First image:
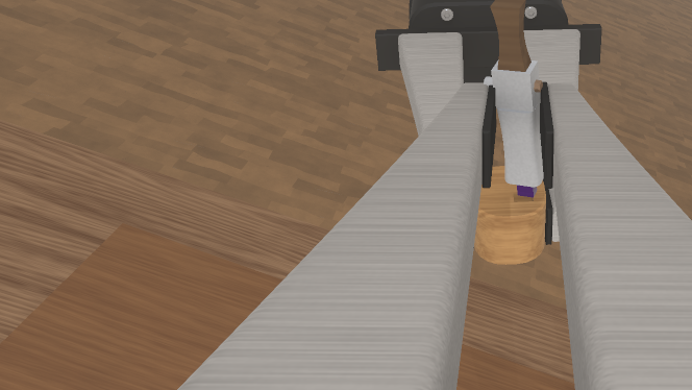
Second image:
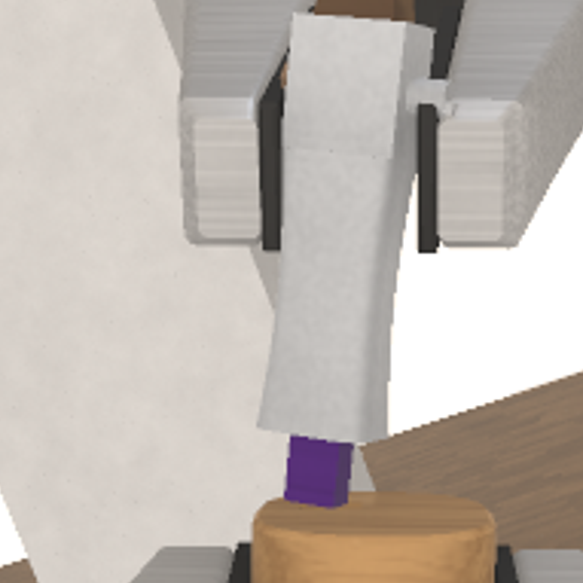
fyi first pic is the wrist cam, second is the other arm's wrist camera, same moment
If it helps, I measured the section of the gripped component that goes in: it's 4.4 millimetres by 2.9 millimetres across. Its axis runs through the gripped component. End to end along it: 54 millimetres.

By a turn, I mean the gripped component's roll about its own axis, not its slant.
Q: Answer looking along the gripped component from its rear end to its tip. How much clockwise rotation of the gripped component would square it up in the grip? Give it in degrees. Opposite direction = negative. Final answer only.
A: -18
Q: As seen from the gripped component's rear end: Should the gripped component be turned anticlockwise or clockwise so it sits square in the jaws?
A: anticlockwise
